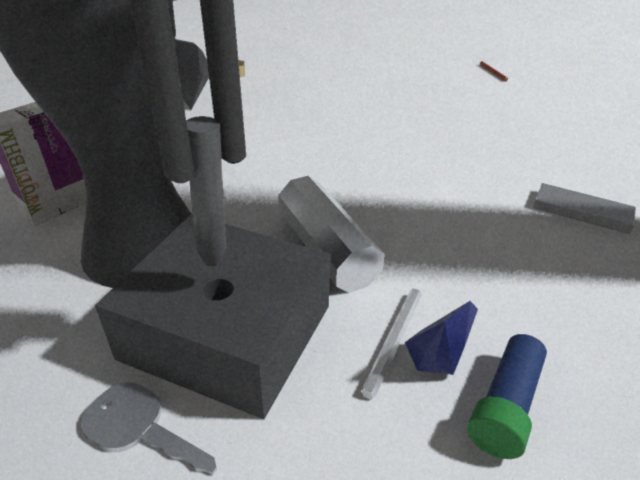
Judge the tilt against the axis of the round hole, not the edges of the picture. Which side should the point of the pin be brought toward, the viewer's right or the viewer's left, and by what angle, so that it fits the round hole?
The viewer's right, 3°
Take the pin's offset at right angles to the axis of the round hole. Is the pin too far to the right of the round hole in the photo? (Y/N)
N
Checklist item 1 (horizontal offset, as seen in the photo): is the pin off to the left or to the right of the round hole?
Left
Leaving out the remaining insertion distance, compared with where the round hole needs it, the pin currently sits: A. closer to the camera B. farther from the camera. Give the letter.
B
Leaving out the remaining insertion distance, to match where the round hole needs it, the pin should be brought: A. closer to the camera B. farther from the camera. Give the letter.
A
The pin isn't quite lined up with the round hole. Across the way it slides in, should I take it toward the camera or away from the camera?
toward
